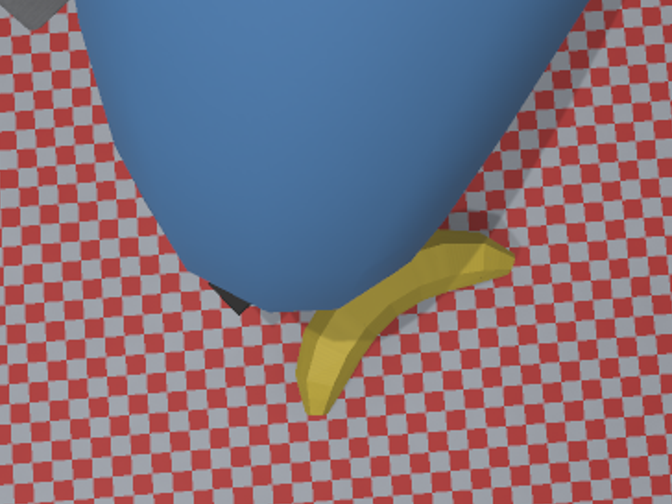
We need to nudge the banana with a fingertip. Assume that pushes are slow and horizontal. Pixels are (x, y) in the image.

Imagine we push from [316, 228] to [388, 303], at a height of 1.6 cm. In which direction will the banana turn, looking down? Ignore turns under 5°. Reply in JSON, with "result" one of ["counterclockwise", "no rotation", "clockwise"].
{"result": "no rotation"}
